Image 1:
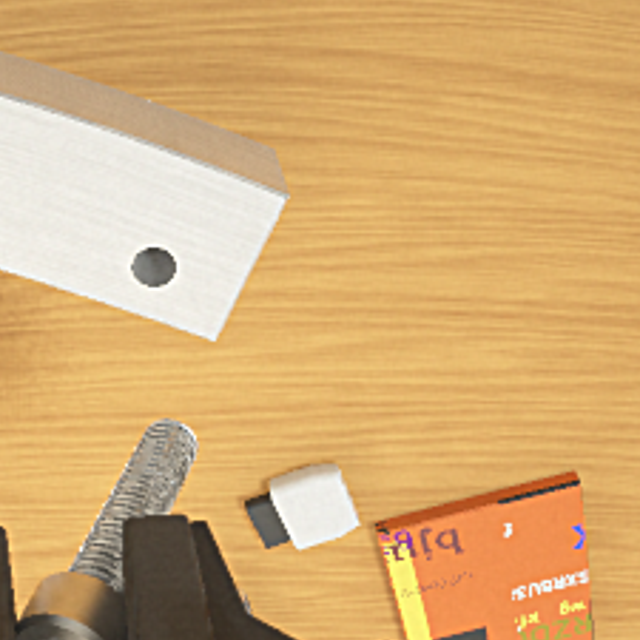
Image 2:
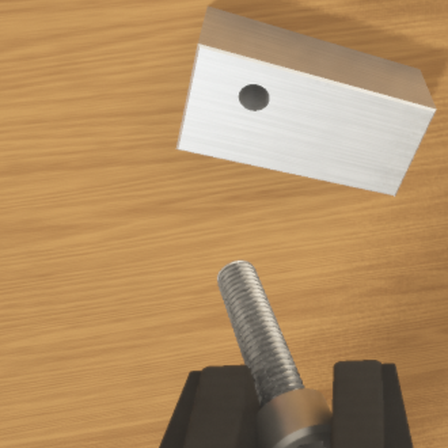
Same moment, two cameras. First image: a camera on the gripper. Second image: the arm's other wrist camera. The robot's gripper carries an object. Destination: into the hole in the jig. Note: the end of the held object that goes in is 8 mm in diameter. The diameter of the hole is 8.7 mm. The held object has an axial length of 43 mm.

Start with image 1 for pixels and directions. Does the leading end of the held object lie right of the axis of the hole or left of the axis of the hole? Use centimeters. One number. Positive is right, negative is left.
0.24

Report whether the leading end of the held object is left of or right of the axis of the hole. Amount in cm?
right, 0.24 cm

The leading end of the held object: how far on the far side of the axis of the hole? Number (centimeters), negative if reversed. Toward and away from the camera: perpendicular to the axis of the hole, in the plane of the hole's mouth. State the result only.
-0.45

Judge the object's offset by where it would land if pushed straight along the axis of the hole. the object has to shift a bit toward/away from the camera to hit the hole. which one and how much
away, 4.5 mm

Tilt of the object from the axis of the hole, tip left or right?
right

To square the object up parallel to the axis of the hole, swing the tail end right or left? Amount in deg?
right, 17°

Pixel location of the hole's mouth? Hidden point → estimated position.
(154, 267)

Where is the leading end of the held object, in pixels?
(172, 441)

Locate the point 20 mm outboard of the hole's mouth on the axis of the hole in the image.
(154, 315)

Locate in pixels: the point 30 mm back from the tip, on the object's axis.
(99, 584)

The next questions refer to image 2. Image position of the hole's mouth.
(254, 97)

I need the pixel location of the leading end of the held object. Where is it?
(235, 274)

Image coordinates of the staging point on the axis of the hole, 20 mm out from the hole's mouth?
(251, 135)

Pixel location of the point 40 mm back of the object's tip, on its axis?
(299, 441)

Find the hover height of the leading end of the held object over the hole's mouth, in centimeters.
6.52 cm

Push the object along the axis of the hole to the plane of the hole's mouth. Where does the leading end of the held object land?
(248, 112)

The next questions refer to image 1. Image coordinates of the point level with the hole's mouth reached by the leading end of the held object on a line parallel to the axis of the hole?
(166, 246)

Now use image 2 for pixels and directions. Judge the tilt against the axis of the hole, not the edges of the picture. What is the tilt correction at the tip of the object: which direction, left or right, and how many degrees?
Right, 17°

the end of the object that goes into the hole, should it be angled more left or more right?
right

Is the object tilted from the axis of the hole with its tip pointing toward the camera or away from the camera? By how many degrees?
away, 4°

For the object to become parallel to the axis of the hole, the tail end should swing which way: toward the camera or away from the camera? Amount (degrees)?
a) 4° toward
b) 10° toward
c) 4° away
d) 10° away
c
